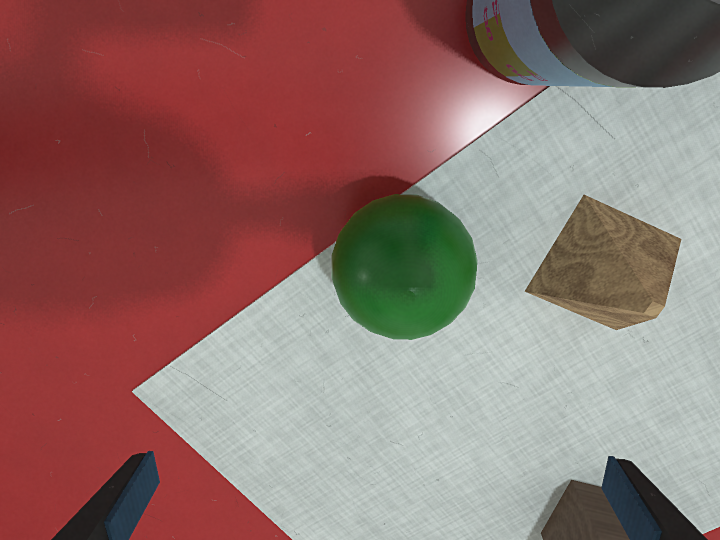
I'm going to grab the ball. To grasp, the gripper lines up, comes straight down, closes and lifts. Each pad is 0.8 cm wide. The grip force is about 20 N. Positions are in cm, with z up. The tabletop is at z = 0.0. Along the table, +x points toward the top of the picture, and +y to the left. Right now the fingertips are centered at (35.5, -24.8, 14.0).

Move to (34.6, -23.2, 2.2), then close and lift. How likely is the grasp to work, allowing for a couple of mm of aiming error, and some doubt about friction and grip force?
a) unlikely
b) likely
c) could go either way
a

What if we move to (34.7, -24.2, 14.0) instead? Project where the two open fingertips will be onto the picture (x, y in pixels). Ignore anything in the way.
(132, 496) and (563, 503)

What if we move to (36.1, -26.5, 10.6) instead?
(280, 346) and (618, 347)
